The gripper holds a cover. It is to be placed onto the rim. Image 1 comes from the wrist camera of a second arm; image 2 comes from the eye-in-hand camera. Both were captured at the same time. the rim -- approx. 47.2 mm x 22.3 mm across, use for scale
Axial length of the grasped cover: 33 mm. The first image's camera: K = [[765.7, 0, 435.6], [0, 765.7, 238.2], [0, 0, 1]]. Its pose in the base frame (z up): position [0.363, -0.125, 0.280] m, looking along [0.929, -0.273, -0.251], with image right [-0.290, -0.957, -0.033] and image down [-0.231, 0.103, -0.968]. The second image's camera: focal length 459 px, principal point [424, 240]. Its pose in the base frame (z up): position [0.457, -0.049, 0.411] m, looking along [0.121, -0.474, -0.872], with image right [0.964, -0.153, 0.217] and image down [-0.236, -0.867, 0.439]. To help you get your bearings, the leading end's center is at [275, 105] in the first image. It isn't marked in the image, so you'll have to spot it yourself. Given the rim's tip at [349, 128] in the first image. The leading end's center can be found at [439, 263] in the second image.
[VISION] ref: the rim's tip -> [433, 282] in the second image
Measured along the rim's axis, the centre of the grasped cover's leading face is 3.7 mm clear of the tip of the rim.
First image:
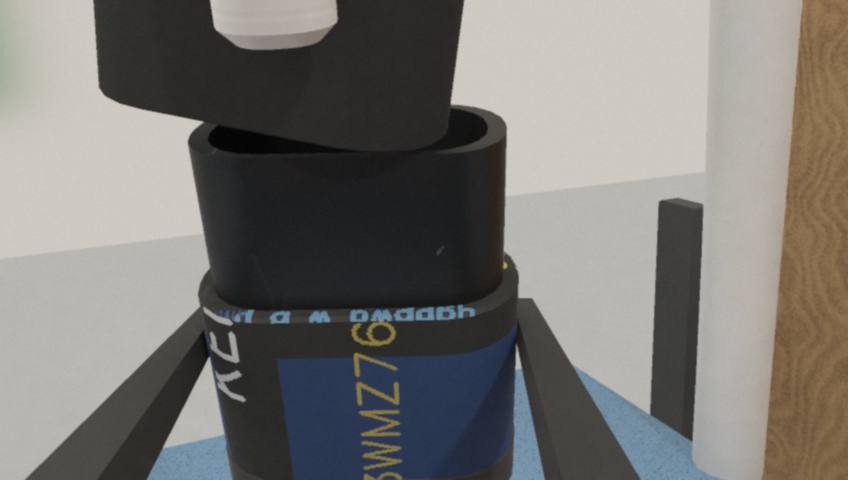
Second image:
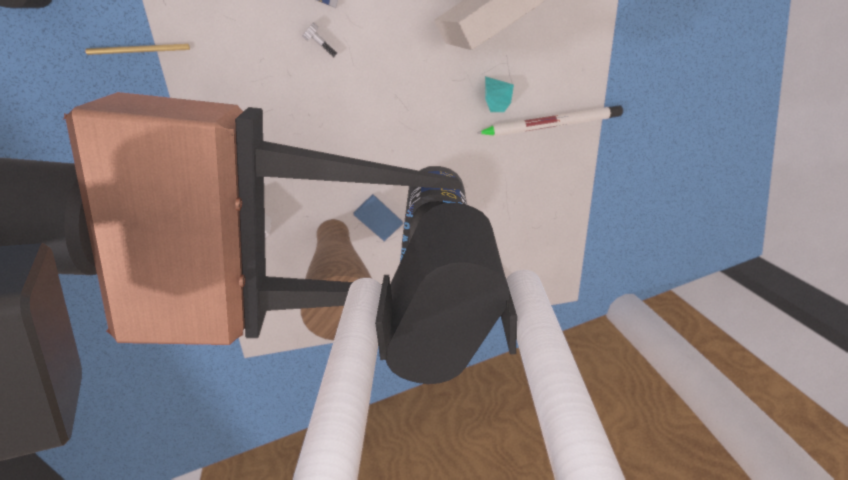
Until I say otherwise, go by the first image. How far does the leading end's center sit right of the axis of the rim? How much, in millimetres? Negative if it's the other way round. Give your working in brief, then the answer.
Leading end at [275, 105], rim at [349, 128]
Gap along the axis ≈ 3.7 mm
Pushed straight on, it lands at [278, 129]
Its miss has a component of 70.6 px left
Scale that way ≈ 6.73 px/mm
Offset = 70.6 / 6.73 = 10.5 mm
Answer: -10.5
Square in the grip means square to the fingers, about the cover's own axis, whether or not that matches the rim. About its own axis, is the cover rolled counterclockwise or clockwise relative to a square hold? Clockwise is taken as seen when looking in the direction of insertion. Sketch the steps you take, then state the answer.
Across its leading end, its midline runs from [119, 75] to [443, 137]
Square in the fingers, that would run from [87, 94] to [443, 115]
So it's rolled about 26° clockwise
Answer: clockwise
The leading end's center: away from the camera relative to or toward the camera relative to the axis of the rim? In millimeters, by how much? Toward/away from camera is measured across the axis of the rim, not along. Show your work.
The first image: leading end at [275, 105], rim at [349, 128]
The second image: leading end at [439, 263], rim at [433, 282]
Let g be the gap along the axis, d the offset away from the first image's camera, and s the offset to the right in the first image
s ≈ -10.5 mm
In the first image it looks 4.0 mm out along the axis: 0.94 g + 0.33 d + 0.02 s = 4.0
In the second image it looks 2.1 mm across the axis (right is positive): 1.0 d + 0.01 s = 2.1
Solving: g = 3.7 mm, d = 2.2 mm
Answer: away, 2.2 mm
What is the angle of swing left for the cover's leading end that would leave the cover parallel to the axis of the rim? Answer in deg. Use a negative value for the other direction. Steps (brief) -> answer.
Leading end at [275, 105]
10 mm back along its center line: [277, 37]
If it were straight, that would be at [267, 37]
The difference has a component of 10.4 px right
At about 7.14 px/mm, that's 10.4 / 7.14 = 1.5 mm
Its tail end leans asin(1.5 / 10) = 9° that way, so its leading end points left
Answer: -9
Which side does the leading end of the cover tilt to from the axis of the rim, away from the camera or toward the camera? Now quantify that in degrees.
toward, 1°
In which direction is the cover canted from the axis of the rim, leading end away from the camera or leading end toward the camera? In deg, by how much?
toward, 1°
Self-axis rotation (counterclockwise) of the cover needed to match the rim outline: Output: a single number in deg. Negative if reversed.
+14
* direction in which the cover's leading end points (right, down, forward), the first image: [-0.12, 0.90, 0.42]
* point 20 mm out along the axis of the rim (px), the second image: [434, 313]
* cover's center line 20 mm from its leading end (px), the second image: [441, 299]
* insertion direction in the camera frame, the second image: [0.01, -0.43, 0.90]
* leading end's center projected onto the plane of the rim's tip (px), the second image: [439, 258]
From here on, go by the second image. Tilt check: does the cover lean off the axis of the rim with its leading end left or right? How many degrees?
left, 1°
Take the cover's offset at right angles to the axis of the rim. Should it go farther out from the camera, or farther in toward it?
Farther out from the camera, 10.5 mm.
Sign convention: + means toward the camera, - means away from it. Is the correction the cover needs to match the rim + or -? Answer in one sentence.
The correction is -.
